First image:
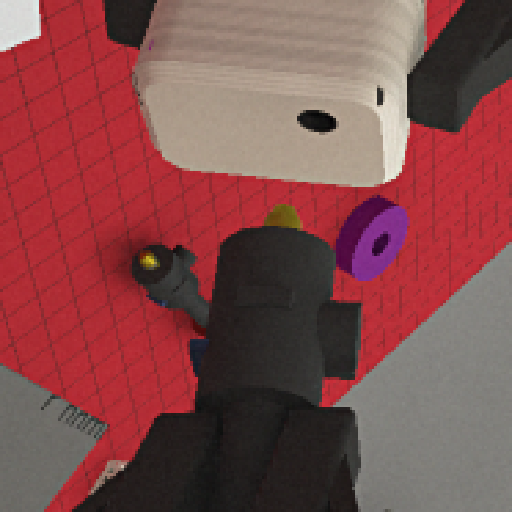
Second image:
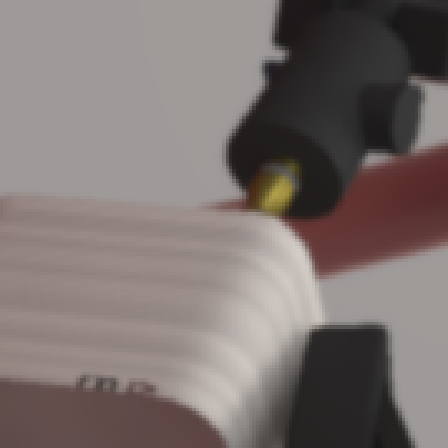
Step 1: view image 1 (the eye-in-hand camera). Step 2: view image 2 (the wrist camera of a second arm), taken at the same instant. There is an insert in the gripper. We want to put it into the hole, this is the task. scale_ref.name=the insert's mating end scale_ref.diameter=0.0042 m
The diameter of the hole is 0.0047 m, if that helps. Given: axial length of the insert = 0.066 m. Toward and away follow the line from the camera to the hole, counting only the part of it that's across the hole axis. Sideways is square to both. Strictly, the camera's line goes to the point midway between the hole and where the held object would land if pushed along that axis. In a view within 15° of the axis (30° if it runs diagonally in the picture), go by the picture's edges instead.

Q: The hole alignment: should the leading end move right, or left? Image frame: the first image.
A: Right
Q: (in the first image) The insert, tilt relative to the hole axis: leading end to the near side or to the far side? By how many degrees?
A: Far side, 2°
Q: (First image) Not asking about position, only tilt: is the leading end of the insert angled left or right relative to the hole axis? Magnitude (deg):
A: Left, 5°
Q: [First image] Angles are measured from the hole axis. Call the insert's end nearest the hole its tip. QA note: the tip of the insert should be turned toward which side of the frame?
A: Right
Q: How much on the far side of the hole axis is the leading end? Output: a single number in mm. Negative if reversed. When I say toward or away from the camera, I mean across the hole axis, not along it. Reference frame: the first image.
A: +3
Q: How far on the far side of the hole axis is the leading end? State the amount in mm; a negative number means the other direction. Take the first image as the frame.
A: +3
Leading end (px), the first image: [284, 209]
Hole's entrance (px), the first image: [317, 121]
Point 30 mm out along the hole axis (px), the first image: [262, 353]
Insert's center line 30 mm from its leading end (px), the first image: [251, 459]
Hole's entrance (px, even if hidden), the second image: [240, 317]
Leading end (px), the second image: [256, 213]
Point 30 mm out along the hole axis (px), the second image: [339, 107]
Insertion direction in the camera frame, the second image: [-0.22, 0.58, -0.79]
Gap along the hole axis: 11 mm
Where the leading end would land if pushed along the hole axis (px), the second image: [215, 296]
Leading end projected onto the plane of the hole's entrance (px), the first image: [303, 131]
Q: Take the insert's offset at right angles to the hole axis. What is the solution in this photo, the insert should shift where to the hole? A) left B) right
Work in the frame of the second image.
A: B
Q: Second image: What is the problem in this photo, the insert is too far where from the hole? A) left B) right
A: A
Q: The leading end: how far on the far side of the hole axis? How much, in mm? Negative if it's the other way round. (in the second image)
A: -1
